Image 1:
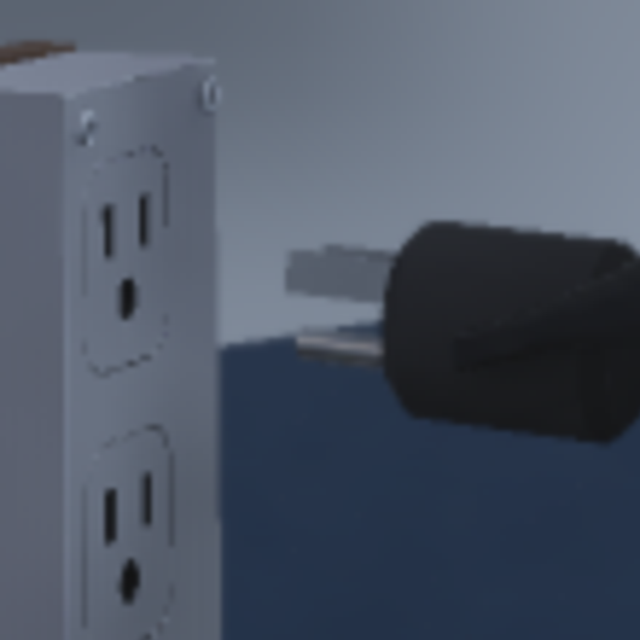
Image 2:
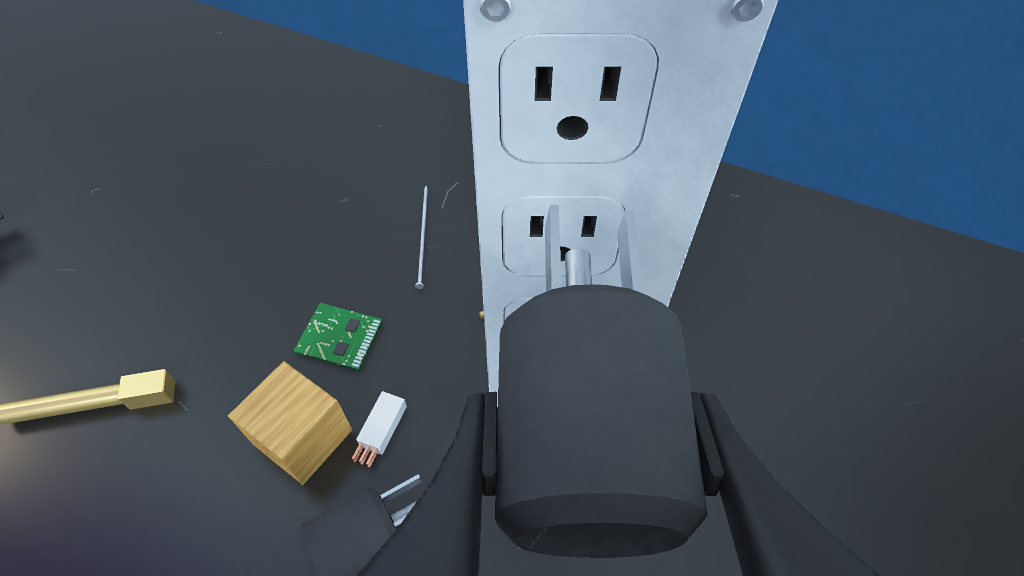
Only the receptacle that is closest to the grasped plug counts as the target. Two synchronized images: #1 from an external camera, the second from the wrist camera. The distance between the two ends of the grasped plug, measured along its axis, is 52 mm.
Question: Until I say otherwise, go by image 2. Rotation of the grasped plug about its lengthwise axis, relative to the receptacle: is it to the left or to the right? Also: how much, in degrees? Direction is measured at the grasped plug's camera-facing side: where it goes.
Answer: right, 5 degrees
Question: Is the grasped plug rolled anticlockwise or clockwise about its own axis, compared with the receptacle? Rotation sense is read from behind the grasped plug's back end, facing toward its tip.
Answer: clockwise
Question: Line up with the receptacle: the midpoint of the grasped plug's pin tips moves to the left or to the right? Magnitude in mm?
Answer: 0 mm
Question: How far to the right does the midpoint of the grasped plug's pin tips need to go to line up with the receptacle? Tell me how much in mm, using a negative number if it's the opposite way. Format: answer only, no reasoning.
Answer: 0
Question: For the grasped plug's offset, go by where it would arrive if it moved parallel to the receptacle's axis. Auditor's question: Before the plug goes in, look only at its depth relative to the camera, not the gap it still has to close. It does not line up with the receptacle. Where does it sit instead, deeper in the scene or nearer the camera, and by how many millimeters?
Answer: Deeper in the scene, 4 mm
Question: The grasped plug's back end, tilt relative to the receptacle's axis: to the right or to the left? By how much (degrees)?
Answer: left, 1 degree
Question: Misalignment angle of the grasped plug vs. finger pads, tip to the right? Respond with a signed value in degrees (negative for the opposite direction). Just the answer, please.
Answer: 1
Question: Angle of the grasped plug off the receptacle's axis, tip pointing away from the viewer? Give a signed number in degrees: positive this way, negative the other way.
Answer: -2
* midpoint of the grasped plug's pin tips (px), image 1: (302, 302)
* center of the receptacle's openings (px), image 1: (127, 260)
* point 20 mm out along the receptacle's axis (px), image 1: (246, 268)
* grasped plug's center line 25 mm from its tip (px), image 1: (458, 322)
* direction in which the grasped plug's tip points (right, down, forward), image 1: [-0.88, 0.00, 0.47]
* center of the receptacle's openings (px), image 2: (574, 105)
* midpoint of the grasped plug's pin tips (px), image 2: (583, 235)
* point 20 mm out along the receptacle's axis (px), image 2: (580, 179)
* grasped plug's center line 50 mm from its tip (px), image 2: (598, 528)
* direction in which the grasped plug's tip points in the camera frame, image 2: [0.01, -0.85, 0.53]
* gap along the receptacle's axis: 29 mm
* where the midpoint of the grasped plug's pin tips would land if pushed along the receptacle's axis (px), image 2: (574, 122)
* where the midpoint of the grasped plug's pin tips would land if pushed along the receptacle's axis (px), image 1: (128, 289)
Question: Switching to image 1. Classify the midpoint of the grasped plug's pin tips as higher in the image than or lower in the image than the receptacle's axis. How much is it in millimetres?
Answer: lower, 4 mm
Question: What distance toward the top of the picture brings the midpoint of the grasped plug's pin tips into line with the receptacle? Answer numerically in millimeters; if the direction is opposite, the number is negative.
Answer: 4
